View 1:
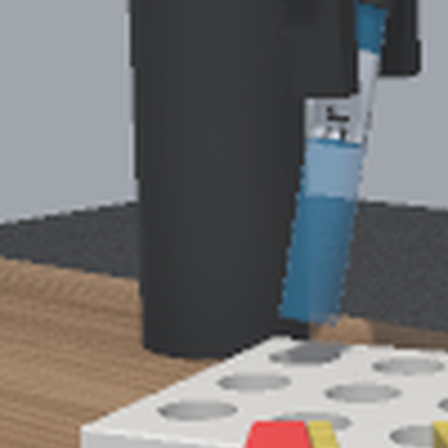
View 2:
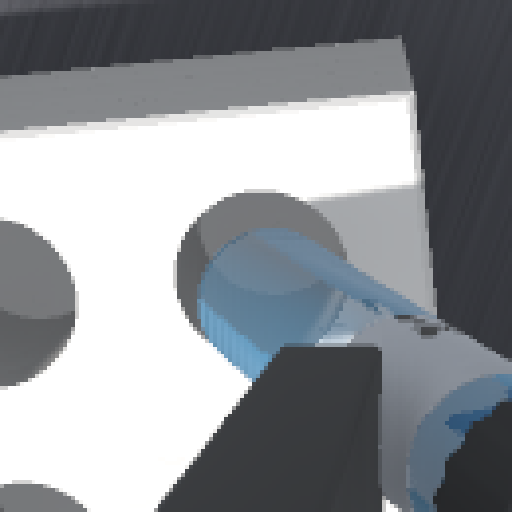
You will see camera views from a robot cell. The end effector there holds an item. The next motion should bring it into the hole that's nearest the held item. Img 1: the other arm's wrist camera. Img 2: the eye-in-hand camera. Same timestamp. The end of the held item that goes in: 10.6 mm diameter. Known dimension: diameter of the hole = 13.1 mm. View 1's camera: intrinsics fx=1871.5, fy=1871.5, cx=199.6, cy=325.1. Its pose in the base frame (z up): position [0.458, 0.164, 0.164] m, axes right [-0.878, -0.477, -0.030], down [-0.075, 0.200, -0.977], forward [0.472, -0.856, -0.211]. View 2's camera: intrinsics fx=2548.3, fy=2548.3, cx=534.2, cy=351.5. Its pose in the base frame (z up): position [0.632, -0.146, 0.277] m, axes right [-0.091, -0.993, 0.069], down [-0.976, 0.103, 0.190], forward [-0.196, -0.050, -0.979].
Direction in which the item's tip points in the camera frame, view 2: [-0.36, -0.21, 0.91]
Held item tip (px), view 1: [307, 321]
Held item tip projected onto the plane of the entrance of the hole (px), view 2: [268, 282]
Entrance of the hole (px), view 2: [261, 276]
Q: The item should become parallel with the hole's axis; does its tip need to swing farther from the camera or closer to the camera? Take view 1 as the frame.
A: Farther
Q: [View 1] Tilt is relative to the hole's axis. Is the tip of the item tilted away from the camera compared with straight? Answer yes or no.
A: no
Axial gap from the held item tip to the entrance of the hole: 6 mm
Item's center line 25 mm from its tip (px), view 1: [329, 186]
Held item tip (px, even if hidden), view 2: [265, 297]
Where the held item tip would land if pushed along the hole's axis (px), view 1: [308, 356]
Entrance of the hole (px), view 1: [304, 356]
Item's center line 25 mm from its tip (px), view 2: [366, 371]
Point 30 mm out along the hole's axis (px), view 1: [301, 193]
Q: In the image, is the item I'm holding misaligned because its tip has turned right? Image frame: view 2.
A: No
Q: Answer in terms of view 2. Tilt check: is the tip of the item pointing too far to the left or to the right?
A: left
